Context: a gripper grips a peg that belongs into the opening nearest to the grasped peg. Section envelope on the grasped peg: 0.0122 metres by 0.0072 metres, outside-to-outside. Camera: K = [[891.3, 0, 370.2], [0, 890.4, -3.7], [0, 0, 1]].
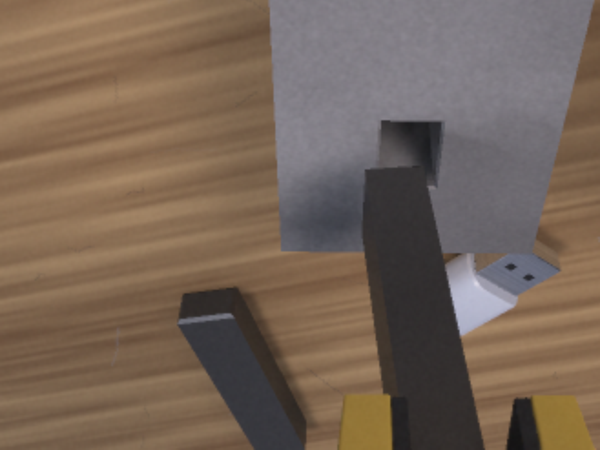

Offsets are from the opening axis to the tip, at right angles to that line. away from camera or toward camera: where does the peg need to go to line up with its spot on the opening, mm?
away from camera, 2 mm

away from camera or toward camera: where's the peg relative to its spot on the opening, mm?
toward camera, 2 mm

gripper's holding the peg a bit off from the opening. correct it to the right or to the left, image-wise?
to the right

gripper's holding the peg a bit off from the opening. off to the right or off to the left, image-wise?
to the left

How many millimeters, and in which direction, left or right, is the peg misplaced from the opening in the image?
3 mm, left

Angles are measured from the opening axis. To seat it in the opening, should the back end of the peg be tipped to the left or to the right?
left
